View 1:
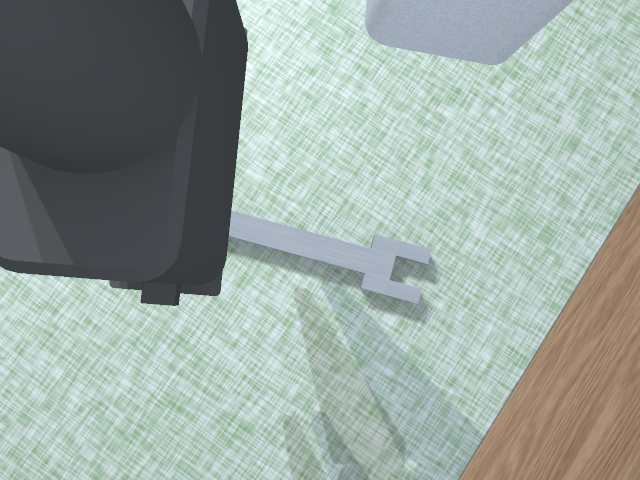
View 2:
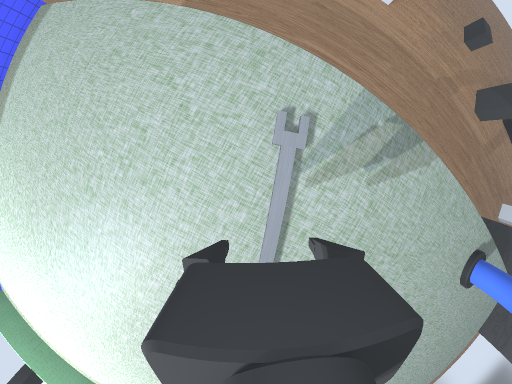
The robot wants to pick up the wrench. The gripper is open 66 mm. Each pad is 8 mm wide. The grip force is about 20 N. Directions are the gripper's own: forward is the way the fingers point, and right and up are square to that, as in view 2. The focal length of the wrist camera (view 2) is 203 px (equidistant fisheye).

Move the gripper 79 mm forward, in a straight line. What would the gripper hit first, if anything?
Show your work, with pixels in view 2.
Path of the gripper's tip: (269, 243) to (264, 217)
Height above the table: 61 mm to -18 mm
After 61 mm, a finger hits the table at (296, 217).
Answer: The table

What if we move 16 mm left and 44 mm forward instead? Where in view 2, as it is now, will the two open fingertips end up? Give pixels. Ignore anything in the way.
(218, 227) and (282, 226)

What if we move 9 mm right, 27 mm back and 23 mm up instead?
(234, 229) and (331, 225)

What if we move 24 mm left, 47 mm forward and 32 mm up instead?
(209, 196) and (274, 194)

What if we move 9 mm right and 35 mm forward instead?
(241, 229) and (308, 227)
